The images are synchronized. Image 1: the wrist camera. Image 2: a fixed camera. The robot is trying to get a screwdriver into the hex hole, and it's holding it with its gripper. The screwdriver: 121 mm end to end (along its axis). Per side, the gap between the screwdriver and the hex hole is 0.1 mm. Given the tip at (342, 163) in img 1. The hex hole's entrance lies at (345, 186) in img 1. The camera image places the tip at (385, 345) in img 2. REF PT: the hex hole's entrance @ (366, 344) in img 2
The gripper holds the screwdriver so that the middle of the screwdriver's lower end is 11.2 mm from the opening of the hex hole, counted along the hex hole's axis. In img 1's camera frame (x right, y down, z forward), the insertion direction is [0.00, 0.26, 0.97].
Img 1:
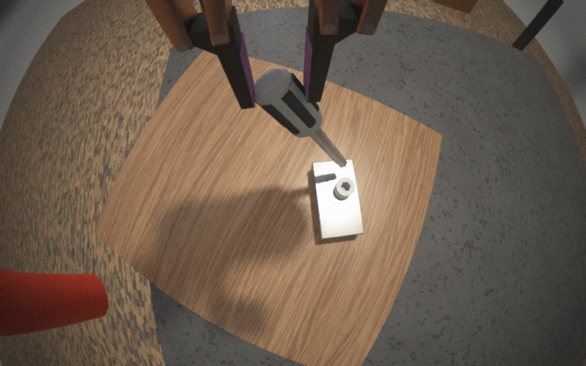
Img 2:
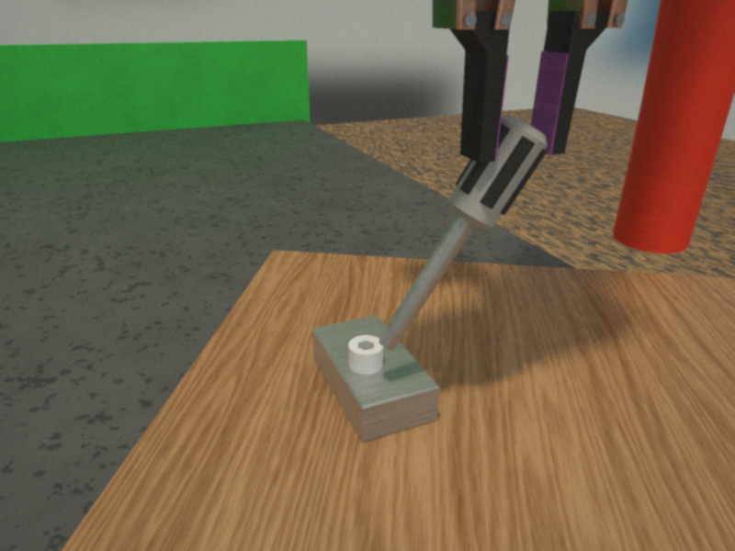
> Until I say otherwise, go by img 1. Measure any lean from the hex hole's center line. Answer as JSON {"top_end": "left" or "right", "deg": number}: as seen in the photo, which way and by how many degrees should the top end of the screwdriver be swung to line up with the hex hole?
{"top_end": "right", "deg": 29.2}
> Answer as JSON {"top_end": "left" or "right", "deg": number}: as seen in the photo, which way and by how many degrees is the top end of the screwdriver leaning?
{"top_end": "left", "deg": 29.2}
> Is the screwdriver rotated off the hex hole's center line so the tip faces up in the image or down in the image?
Down
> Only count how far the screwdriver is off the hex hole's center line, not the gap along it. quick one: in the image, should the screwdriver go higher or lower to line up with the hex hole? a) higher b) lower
b
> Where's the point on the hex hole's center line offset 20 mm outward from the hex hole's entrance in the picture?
(350, 180)
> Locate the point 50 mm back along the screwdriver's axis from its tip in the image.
(322, 139)
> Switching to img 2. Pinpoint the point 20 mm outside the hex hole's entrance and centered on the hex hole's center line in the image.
(366, 312)
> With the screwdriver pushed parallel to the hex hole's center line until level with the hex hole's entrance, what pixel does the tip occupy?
(385, 363)
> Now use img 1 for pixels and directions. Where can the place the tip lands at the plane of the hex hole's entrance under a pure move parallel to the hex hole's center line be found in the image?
(340, 167)
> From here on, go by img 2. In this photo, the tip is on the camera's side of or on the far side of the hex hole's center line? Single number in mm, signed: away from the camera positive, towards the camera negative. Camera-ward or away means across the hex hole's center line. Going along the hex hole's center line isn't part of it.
-17
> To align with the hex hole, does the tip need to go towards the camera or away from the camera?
Away
